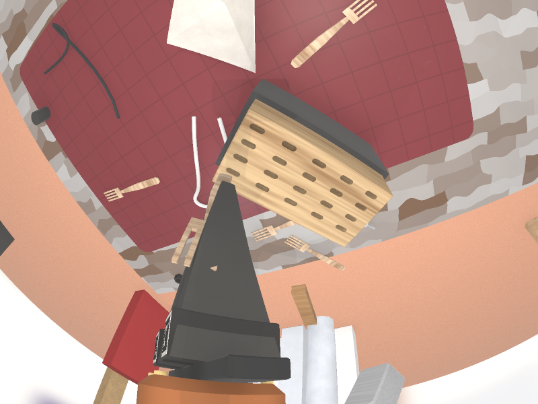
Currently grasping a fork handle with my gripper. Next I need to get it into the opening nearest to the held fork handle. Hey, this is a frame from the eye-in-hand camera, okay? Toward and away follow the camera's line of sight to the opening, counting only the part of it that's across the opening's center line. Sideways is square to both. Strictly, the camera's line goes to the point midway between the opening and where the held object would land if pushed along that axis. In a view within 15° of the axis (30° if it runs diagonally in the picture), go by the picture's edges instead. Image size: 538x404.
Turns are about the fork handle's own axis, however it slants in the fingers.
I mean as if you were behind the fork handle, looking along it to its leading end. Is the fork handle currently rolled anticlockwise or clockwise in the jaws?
anticlockwise
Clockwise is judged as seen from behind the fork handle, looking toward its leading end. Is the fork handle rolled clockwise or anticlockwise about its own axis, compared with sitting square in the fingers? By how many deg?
anticlockwise, 13°
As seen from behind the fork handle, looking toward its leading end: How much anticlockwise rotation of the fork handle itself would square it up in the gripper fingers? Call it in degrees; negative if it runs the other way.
-13
